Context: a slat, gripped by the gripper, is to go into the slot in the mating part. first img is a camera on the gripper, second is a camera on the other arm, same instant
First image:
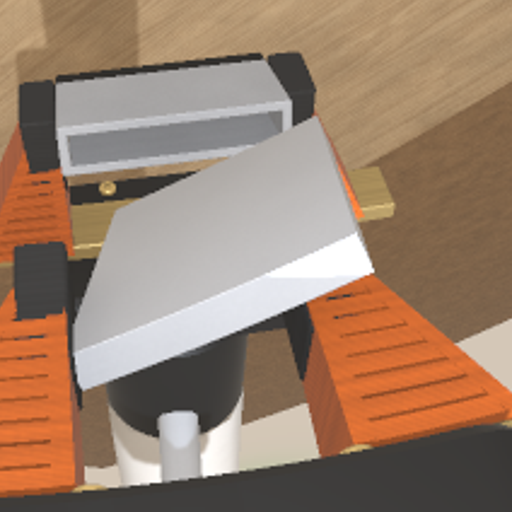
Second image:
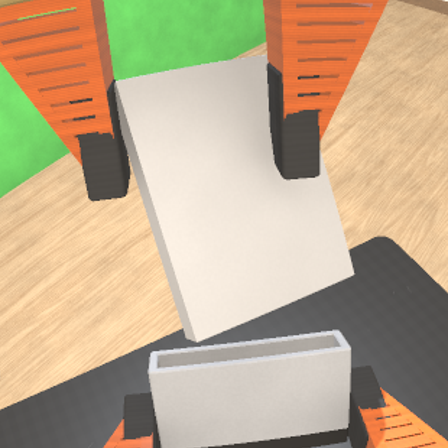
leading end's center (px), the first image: (221, 177)
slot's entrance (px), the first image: (177, 139)
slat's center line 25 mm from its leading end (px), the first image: (219, 221)
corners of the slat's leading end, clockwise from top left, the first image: (115, 209), (316, 115), (329, 142), (130, 235)
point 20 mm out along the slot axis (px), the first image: (190, 181)
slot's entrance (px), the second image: (248, 350)
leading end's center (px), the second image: (275, 305)
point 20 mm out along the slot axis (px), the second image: (243, 282)
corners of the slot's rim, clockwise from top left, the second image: (158, 354), (333, 333), (341, 345), (157, 367)
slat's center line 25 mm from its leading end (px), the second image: (249, 212)
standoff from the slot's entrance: 14.0 mm
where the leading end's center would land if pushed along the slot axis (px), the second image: (278, 353)
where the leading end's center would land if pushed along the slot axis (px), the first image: (210, 148)
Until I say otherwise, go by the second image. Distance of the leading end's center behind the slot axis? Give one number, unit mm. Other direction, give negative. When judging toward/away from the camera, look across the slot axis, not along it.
-2.5
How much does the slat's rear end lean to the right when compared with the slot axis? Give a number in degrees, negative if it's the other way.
-12
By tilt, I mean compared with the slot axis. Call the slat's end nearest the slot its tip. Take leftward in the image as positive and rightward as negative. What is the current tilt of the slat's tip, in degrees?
-12°
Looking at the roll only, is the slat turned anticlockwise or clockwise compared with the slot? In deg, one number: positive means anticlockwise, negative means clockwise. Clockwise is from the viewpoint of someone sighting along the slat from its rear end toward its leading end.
23
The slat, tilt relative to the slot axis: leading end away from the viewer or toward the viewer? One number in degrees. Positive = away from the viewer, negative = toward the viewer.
-9
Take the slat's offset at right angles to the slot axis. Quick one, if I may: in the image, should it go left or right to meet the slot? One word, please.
left
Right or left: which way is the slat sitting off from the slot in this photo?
right
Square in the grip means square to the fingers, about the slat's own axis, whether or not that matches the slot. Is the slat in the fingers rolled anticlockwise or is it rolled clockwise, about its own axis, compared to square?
anticlockwise
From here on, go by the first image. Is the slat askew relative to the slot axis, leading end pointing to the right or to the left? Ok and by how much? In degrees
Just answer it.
8° right
